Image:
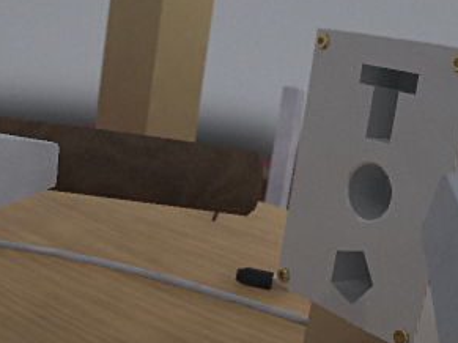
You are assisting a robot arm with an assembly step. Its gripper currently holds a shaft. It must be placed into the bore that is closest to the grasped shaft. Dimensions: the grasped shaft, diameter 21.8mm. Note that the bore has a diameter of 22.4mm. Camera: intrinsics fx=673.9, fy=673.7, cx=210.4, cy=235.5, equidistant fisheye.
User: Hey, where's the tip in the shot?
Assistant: [256, 184]
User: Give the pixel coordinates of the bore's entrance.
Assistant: [367, 192]
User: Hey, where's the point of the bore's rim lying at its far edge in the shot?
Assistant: [346, 192]
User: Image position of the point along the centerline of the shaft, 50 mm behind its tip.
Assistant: [105, 163]
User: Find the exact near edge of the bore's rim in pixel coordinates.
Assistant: [390, 191]
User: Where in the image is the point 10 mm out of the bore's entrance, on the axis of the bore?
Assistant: [351, 192]
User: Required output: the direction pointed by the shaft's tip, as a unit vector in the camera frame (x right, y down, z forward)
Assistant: [0.98, 0.13, 0.15]
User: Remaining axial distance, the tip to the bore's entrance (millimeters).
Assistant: 59.1 mm
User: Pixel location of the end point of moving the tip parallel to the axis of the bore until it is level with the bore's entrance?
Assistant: [369, 182]
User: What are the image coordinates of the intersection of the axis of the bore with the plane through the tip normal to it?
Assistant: [253, 195]
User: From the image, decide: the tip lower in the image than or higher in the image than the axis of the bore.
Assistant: higher
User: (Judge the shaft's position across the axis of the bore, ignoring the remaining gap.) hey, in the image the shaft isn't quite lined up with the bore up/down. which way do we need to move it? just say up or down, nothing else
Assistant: down
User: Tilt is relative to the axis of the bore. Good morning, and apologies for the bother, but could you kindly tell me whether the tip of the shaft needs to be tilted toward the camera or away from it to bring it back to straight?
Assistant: Away
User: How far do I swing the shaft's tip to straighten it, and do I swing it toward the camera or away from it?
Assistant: 29°, away from the camera
